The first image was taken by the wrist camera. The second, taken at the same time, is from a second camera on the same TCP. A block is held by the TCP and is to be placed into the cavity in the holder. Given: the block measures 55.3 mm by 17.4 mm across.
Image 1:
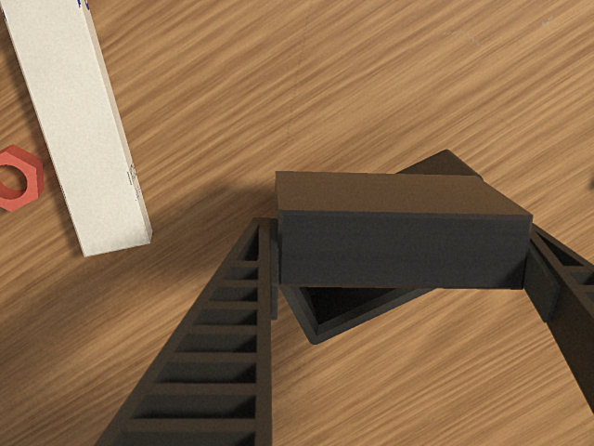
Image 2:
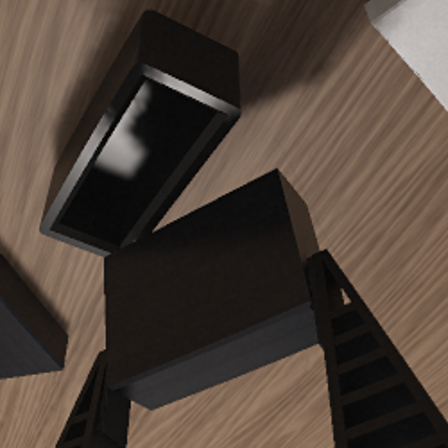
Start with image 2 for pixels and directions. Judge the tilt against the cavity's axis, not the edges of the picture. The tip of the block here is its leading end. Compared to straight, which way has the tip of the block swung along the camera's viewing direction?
Toward the camera
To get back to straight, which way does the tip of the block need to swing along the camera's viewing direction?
Away from the camera
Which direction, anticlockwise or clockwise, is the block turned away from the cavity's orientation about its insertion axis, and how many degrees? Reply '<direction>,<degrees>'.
clockwise,27
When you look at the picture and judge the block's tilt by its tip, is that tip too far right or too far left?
The tip is too far left.
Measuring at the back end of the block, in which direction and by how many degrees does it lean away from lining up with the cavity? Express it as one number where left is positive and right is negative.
-7°
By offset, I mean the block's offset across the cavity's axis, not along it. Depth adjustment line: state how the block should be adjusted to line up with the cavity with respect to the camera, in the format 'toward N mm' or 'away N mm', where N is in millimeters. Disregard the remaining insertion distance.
toward 11.2 mm
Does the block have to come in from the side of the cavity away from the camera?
Yes
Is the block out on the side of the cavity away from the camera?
Yes
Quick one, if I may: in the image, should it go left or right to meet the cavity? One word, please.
left
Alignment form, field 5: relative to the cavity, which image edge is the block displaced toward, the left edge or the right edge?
Right edge
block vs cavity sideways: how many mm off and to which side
20.6 mm, right
